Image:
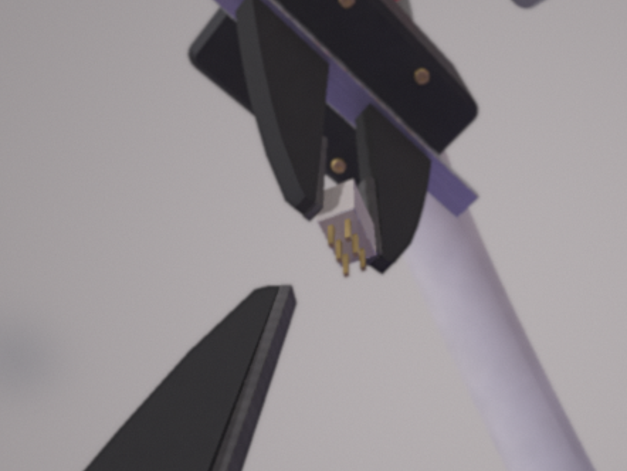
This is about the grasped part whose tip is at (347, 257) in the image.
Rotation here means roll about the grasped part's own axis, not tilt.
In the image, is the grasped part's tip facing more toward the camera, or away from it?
toward

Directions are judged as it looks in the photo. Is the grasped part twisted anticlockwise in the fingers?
no
